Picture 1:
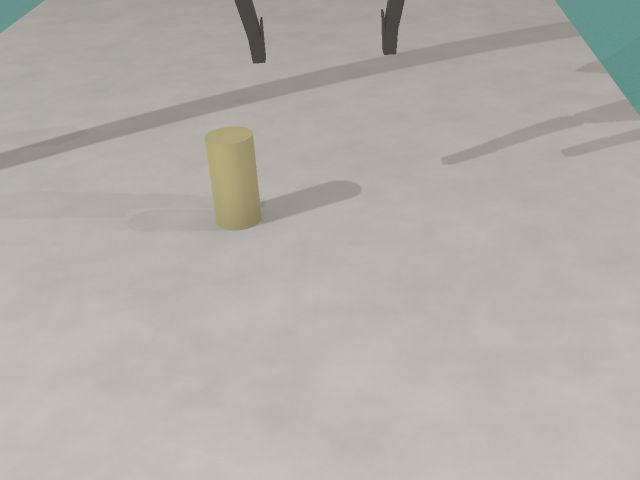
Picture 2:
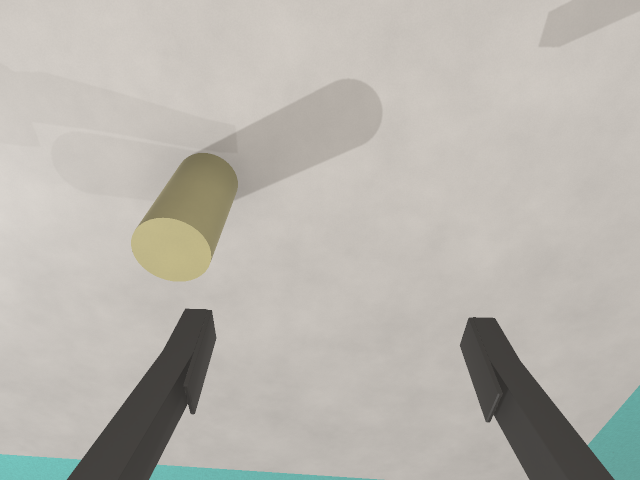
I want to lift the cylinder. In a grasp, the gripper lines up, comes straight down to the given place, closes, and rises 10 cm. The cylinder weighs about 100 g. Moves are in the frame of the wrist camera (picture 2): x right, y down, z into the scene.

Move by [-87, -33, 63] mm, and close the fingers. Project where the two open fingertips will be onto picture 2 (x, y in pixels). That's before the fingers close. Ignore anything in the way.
[85, 240] and [266, 246]

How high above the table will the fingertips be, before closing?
74 mm

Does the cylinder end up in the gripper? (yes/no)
yes

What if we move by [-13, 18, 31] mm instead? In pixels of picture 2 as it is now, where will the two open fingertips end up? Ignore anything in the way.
[202, 348] and [412, 354]

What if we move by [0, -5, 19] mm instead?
[225, 303] and [448, 310]

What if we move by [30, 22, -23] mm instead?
[285, 401] and [574, 409]

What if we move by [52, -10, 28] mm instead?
[342, 290] and [555, 296]

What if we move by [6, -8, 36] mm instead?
[245, 291] and [449, 297]

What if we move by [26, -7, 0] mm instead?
[280, 305] and [529, 313]

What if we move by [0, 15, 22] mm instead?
[227, 347] and [446, 353]

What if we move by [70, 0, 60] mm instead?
[372, 301] and [554, 307]
